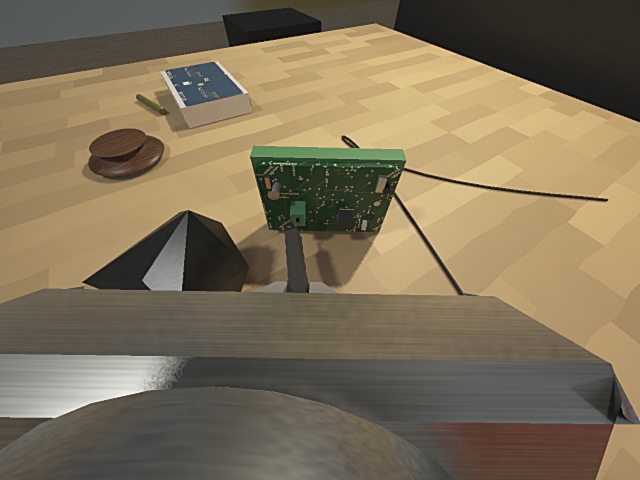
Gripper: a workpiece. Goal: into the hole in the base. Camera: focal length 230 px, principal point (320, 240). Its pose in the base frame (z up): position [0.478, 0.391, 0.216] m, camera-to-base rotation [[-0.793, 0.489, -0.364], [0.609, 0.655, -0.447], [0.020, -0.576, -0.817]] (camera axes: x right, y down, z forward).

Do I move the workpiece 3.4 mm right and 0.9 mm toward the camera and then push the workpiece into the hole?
Not yet. Swing the workpiece's rear end 8.5° left and 8.8° away from the camera, pivoting on its tip. Turn it 17.8° clockwise, as seen from its rear end. Then make that move, and push it straight in.
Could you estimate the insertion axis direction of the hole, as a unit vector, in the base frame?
[-0.62, -0.79, 0.00]
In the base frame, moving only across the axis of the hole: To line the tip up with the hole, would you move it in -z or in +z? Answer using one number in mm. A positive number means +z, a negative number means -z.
0.5
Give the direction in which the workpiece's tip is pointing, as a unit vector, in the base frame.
[-0.47, -0.87, -0.13]
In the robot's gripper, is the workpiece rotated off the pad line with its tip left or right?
Left
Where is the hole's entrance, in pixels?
(297, 220)
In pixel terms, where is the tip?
(291, 223)
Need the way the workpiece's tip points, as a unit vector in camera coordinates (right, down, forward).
[-0.16, -0.73, 0.67]
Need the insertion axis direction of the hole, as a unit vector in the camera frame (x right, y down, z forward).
[0.01, -0.82, 0.58]
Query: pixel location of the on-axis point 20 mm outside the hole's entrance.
(295, 247)
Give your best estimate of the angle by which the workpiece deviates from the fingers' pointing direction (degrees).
36.7°
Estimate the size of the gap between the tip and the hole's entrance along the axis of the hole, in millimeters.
2.6 mm
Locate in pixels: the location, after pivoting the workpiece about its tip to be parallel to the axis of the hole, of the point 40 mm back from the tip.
(285, 285)
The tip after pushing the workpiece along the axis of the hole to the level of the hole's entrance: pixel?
(292, 220)
